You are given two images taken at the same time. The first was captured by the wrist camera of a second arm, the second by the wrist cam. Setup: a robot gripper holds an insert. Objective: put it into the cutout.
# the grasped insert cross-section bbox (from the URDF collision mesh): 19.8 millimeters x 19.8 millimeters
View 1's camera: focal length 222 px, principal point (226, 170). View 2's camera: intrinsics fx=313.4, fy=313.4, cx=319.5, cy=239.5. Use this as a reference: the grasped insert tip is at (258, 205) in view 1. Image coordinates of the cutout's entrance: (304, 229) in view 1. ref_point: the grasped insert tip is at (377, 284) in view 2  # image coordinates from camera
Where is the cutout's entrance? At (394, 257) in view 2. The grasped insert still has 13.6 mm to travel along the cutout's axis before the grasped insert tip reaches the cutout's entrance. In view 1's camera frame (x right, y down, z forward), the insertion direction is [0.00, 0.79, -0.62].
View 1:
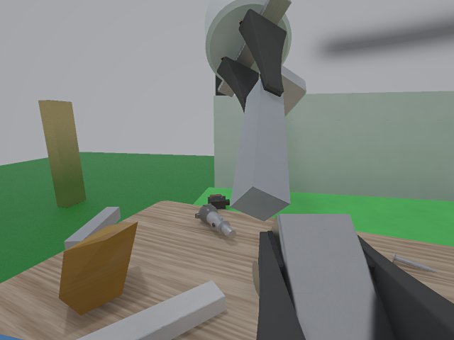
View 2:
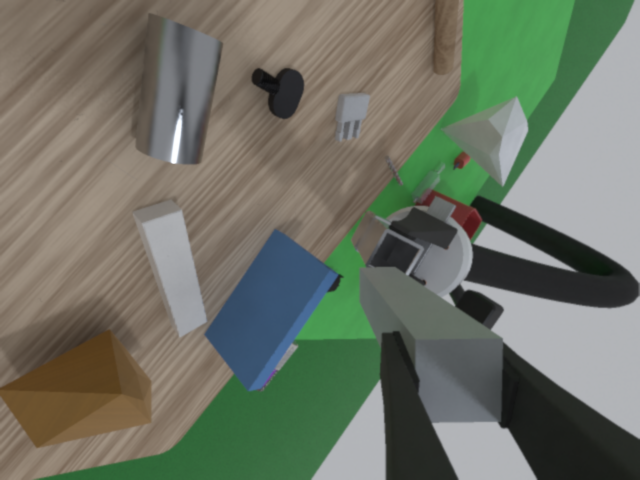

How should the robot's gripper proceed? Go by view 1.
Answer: Tilt the insert's tail end 6° left and 7° toward the camera, pivoting on its leading end. Turn it 28° clockwise, as seen from its tail end. Move the insert 17.1 mm right and 1.3 mm toward the camera. Then push it straight in.
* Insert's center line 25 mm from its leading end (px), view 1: (260, 166)
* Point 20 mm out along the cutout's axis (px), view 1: (294, 187)
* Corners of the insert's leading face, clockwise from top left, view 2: (359, 267), (394, 266), (394, 301), (359, 302)
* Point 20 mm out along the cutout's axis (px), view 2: (403, 267)
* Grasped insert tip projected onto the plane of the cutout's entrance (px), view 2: (372, 276)
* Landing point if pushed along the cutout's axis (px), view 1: (261, 234)
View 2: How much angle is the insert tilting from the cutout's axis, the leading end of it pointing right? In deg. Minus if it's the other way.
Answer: 1
